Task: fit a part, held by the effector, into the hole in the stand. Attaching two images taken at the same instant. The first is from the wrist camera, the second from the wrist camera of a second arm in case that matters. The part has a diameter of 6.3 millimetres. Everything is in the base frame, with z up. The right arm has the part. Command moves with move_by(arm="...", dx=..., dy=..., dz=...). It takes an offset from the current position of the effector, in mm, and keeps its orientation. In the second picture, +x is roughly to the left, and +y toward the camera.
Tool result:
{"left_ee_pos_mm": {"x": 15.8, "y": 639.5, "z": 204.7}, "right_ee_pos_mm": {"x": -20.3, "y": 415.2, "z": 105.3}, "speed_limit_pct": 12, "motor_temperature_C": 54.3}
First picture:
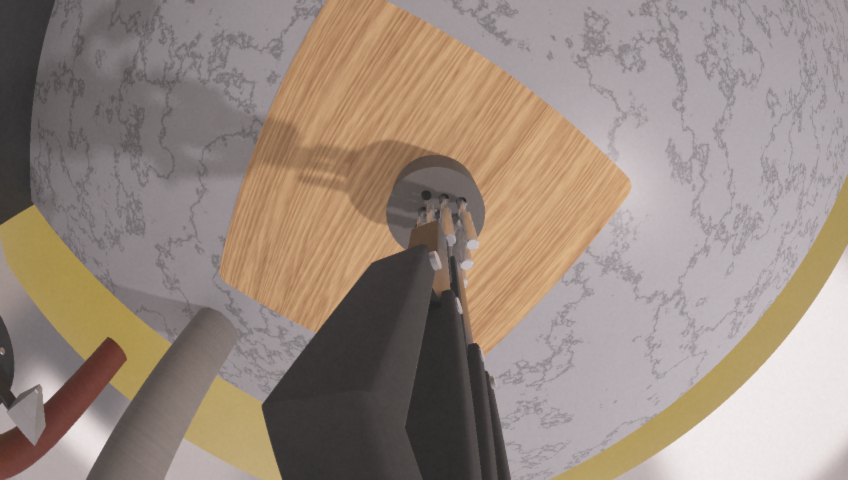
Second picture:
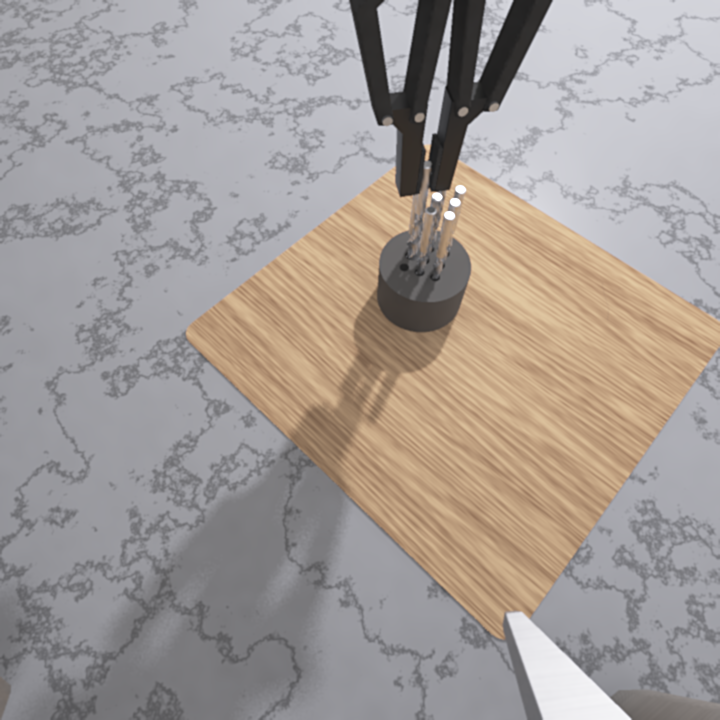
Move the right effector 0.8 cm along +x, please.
move_by(arm="right", dx=8.0, dy=0.0, dz=0.0)

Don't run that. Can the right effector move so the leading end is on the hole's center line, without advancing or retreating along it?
move_by(arm="right", dx=5.0, dy=2.5, dz=0.0)
